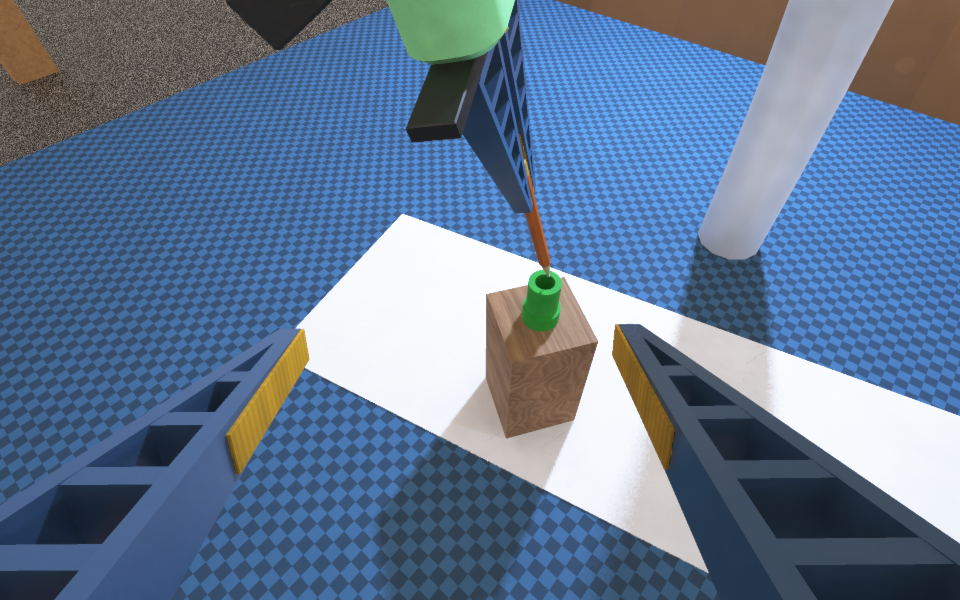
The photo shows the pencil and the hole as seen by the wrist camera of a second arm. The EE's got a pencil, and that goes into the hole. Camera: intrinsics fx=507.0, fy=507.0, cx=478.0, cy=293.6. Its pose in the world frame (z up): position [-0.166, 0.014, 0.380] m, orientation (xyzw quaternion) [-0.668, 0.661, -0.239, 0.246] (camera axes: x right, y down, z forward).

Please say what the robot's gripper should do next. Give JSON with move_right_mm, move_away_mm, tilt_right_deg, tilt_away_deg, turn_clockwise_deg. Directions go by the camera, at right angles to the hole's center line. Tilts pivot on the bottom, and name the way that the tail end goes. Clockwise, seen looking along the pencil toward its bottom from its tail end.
{"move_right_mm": -1.6, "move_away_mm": 0.1, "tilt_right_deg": 14, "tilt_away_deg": 8, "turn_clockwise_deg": 0}
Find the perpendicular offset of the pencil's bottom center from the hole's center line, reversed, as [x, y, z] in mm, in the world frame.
[0.4, 1.6, 0.0]
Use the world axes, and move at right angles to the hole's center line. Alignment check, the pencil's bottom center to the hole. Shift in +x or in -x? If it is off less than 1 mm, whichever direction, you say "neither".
neither
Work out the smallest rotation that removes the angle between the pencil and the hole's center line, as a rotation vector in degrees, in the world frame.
[15, 5, 0]
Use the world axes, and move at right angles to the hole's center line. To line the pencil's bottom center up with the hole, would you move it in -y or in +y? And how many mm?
1.6 mm +y
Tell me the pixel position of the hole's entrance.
(545, 282)
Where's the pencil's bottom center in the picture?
(548, 276)
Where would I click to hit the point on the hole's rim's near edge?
(544, 289)
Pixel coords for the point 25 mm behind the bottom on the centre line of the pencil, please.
(541, 251)
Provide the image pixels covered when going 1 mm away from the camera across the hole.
1.2
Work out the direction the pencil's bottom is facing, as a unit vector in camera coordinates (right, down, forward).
[0.26, 0.55, 0.79]
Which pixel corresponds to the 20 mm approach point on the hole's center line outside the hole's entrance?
(548, 259)
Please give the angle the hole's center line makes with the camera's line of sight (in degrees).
42
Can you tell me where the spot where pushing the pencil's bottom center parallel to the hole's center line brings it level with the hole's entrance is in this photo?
(547, 282)
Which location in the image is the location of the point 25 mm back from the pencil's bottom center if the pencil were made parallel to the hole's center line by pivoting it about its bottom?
(553, 247)
